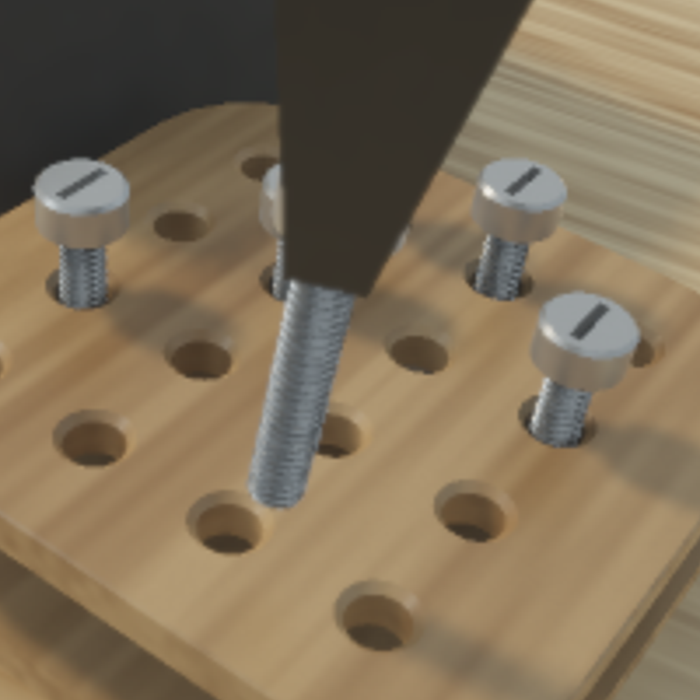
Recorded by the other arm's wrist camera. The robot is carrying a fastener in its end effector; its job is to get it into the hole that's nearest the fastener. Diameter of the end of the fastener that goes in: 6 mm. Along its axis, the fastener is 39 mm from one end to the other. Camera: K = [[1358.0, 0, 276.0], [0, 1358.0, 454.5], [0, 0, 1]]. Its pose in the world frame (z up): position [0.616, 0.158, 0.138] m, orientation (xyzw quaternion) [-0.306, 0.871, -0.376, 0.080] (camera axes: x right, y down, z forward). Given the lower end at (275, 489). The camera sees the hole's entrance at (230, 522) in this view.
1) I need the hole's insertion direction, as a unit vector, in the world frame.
[0.00, 0.00, -1.00]
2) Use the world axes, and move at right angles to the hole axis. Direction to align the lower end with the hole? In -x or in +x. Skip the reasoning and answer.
+x
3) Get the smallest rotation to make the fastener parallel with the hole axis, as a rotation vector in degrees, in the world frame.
[-2, 4, 0]
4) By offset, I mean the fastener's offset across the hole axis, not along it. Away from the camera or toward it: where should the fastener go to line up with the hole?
Away from it
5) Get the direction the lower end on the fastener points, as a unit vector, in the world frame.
[0.06, 0.03, -1.00]
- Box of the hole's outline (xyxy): [196, 497, 264, 548]
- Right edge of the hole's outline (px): (264, 526)
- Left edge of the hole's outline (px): (196, 518)
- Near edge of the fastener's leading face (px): (273, 510)
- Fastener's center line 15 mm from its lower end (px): (301, 380)
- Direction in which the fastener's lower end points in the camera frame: [-0.16, 0.69, 0.71]
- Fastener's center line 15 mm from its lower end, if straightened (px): (290, 378)
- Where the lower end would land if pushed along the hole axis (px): (266, 558)
